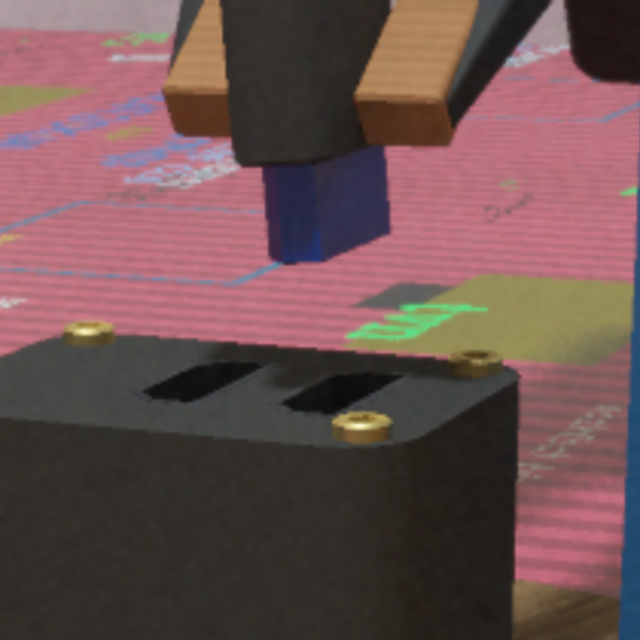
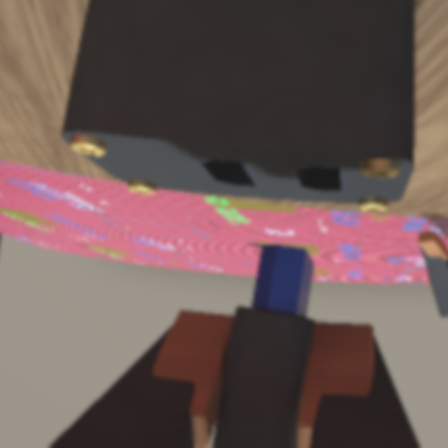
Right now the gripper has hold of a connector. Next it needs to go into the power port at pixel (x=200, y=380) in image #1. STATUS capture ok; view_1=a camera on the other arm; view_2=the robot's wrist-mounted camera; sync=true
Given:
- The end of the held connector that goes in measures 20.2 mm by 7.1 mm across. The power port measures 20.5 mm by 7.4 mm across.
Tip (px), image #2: (289, 252)
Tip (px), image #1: (326, 249)
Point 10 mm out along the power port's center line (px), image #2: (223, 229)
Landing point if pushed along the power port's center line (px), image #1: (325, 378)
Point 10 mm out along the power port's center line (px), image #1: (199, 287)
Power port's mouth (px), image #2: (228, 173)
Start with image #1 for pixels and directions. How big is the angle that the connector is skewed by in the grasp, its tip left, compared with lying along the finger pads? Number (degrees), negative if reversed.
-5
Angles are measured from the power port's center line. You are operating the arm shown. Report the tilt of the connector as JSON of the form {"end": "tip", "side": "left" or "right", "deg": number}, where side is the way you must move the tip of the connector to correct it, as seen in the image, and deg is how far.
{"end": "tip", "side": "left", "deg": 5}
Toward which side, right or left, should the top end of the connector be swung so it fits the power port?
right
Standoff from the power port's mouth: 13.7 mm
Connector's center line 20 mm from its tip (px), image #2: (269, 372)
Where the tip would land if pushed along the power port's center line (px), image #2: (294, 171)
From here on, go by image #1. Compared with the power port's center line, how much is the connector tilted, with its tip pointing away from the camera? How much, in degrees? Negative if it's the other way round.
-3
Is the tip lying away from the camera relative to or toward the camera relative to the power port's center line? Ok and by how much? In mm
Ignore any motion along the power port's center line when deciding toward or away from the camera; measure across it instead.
0.7 mm away
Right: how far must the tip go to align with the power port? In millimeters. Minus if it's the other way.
-13.3
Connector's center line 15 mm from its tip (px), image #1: (315, 104)
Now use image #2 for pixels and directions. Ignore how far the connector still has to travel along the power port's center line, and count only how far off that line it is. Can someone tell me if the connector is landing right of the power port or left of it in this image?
It's landing right of it.
